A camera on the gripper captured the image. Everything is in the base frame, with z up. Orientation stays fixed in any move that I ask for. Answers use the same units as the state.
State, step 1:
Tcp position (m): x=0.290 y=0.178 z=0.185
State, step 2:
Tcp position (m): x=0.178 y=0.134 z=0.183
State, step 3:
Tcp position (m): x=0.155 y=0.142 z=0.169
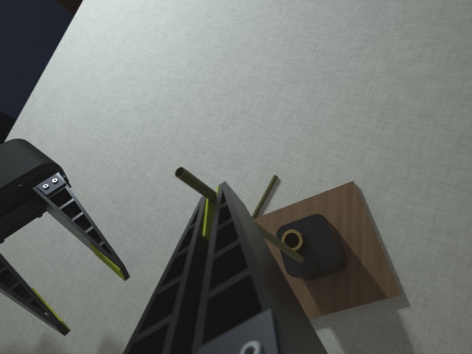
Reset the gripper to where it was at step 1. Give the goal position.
x=0.290 y=0.178 z=0.185
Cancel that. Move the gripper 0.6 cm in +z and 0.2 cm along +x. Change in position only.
x=0.002 y=0.000 z=0.006
